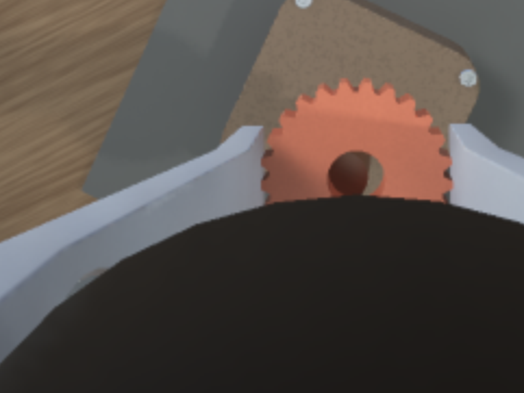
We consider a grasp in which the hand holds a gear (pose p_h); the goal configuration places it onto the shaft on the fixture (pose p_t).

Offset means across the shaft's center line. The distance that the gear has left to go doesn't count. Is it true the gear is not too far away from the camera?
Yes
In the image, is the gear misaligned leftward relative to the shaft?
No
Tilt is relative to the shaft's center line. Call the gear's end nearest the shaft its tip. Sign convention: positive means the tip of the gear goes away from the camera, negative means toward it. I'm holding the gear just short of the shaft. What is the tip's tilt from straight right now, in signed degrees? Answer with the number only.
5
